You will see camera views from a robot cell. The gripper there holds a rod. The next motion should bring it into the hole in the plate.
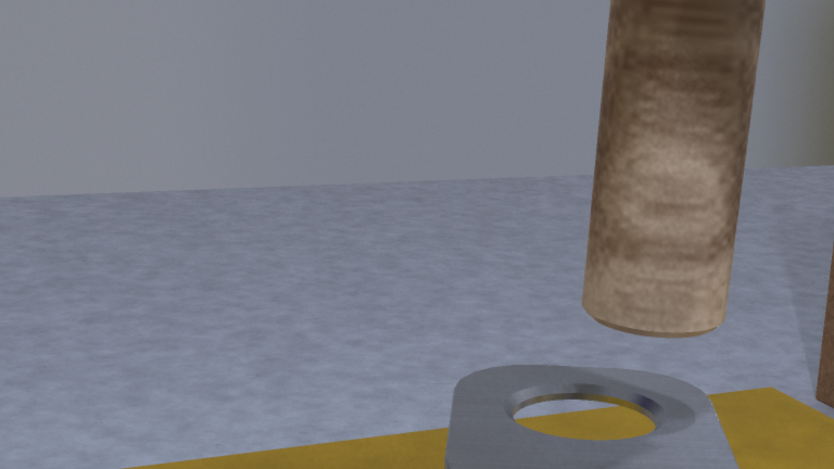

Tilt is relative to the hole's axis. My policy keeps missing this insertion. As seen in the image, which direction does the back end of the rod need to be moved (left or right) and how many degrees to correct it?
Left, 2 degrees
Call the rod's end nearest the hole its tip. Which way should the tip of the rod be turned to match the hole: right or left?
Right
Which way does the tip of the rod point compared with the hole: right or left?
Left
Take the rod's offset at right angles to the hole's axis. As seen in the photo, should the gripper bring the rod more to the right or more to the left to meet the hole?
It should bring it more to the left.
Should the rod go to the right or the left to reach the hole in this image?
The left
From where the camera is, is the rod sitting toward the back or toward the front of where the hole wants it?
front
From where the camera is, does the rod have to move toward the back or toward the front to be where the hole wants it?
back
